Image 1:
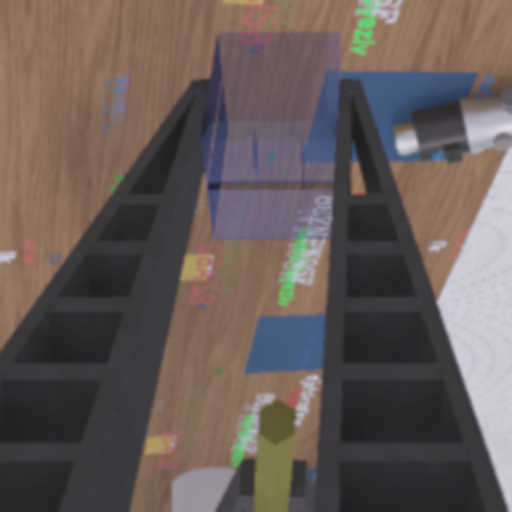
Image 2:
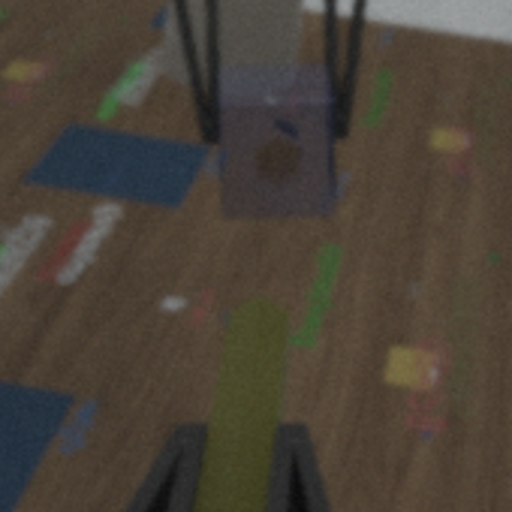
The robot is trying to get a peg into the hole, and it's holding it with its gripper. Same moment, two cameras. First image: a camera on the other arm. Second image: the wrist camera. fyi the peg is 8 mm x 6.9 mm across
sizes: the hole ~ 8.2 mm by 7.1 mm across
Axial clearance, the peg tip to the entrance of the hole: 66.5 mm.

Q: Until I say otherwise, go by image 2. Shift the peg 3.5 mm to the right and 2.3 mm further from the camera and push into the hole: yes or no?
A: No. Tilt the peg's tail end 5° to the right and 3° nearer to the camera, pivoting on its leading end. Then make that move, and push it straight in.
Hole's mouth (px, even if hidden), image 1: (281, 183)
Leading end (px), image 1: (277, 421)
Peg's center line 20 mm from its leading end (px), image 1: (273, 467)
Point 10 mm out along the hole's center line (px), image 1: (284, 223)
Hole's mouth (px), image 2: (277, 160)
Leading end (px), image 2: (260, 326)
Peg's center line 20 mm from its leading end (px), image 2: (247, 419)
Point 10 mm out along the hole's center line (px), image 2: (279, 181)
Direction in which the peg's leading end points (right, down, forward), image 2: [0.02, -0.24, 0.97]
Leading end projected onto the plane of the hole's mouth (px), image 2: (254, 148)
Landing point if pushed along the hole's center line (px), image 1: (256, 195)

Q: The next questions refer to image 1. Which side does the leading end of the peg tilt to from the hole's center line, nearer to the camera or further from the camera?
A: Nearer

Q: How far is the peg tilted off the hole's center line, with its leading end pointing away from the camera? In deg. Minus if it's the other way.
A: -4
